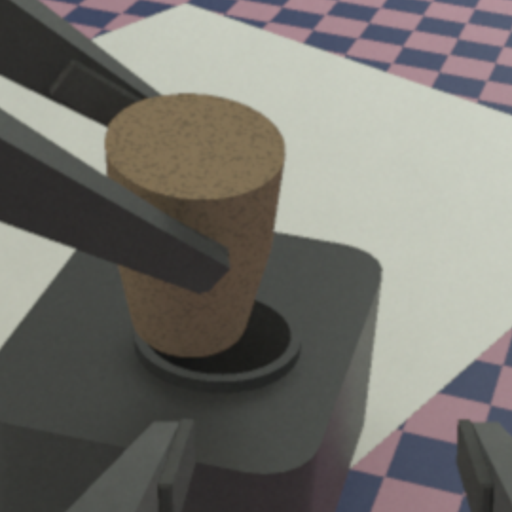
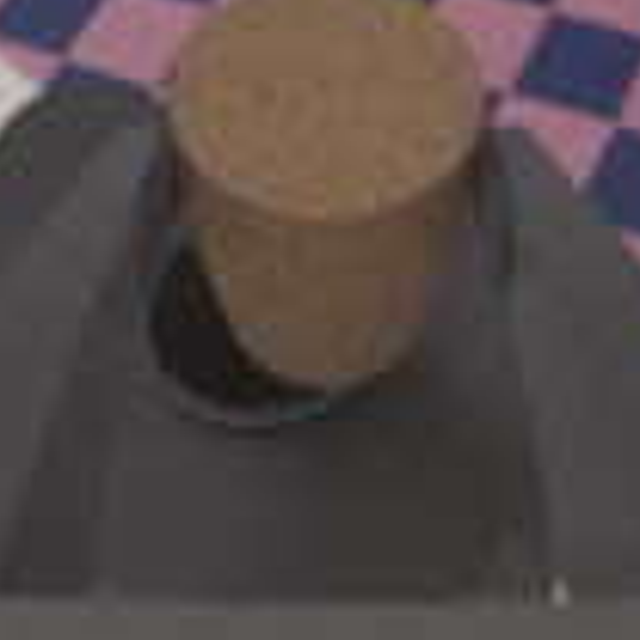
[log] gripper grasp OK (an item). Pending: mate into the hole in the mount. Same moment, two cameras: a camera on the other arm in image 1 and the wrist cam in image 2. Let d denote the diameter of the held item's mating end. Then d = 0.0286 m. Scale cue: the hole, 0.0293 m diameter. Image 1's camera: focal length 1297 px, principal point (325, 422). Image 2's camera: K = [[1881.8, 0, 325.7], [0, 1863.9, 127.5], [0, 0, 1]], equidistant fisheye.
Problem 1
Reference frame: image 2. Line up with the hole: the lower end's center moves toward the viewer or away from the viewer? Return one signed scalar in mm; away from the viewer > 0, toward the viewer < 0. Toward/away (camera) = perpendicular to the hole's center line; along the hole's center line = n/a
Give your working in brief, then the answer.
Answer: Image 2: lower end at (326, 304), hole at (265, 304)
Image 1: lower end at (189, 317), hole at (218, 332)
Let g be the gap along the axis, d the offset away from image 2's camera, and s the offset to the right in image 2
s ≈ 6.7 mm
In image 2 it looks -2.3 mm out along the axis: 0.56 g + 0.83 d - 0.02 s = -2.3
In image 1 it looks 2.6 mm out along the axis: 0.83 g + 0.23 d - 0.51 s = 2.6
Solving: g = 9.8 mm, d = -9.2 mm
=> 9.2

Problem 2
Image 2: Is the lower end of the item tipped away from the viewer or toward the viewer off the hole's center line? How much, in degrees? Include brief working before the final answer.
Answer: Lower end at (326, 304)
30 mm back along its center line: (326, 146)
If it were straight, that would be at (278, 148)
The difference has a component of 10.9 px toward the viewer
At about 7.79 px/mm, that's 10.9 / 7.79 = 1.4 mm
Its rear end leans asin(1.4 / 30) = 3° that way, so its lower end points away from the viewer
=> Away, 3°
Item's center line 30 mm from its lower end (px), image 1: (194, 188)
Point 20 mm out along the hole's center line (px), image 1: (221, 245)
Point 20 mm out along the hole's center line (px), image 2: (232, 211)
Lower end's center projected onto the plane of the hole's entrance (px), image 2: (339, 348)
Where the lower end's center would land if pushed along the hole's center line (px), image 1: (188, 359)
